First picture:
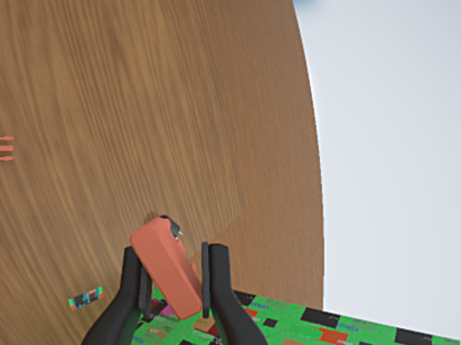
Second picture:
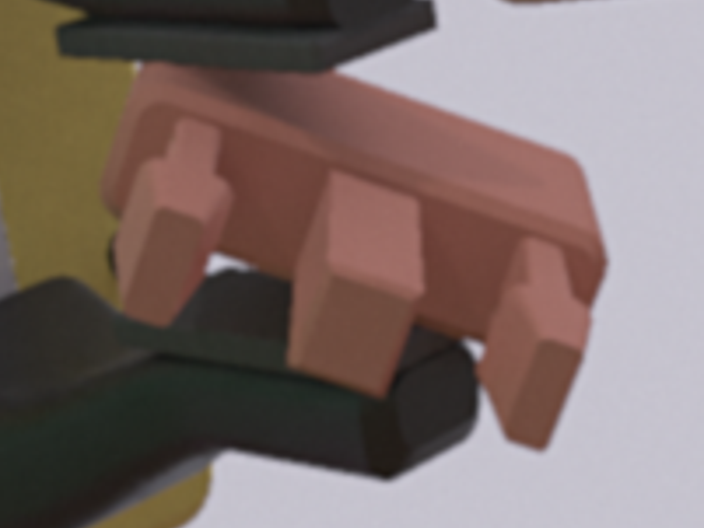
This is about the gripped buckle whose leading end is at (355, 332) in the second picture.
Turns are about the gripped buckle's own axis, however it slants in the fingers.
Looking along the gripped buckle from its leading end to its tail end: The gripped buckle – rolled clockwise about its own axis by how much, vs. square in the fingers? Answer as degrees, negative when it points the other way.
29
